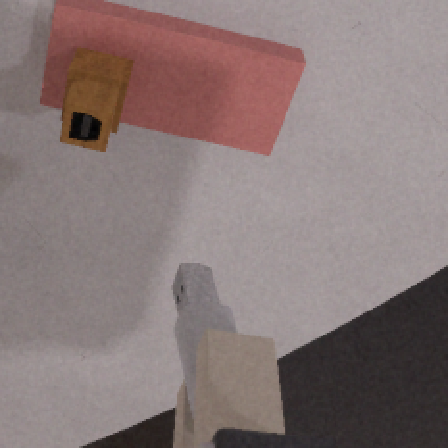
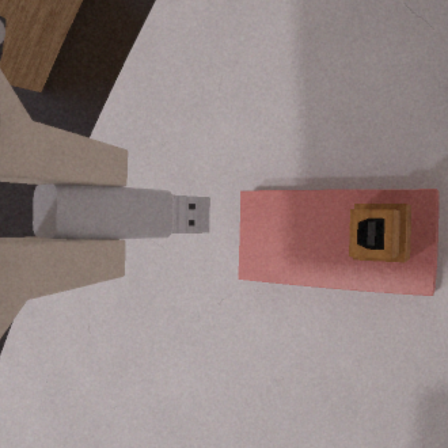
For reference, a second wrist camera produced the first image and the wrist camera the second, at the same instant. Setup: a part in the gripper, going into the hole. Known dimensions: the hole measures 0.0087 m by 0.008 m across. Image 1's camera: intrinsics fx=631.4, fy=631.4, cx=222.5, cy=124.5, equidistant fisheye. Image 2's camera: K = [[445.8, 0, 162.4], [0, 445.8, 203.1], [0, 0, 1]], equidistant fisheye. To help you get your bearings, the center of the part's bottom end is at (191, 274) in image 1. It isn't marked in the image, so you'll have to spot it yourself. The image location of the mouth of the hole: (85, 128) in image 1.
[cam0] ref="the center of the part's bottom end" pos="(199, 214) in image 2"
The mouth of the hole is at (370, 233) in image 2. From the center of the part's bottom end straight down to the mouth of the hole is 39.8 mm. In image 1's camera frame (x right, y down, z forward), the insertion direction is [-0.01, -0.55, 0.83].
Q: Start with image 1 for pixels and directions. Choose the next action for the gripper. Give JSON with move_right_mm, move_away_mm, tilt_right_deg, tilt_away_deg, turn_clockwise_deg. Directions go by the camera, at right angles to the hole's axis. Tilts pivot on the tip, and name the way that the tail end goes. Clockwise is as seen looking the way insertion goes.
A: {"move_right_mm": -30.5, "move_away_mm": -6.2, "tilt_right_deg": -12, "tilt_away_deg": -1, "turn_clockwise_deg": 0}
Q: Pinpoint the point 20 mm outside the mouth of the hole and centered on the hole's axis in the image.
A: (71, 175)
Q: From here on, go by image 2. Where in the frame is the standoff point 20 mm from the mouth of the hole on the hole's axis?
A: (353, 236)
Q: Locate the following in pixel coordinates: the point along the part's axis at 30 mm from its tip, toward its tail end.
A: (83, 212)
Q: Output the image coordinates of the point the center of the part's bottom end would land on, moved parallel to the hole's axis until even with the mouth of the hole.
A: (272, 216)
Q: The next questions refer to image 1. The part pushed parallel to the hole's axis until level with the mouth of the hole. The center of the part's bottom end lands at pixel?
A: (195, 165)
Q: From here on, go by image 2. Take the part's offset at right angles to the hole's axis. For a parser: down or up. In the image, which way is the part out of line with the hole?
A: up
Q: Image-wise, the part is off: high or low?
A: High
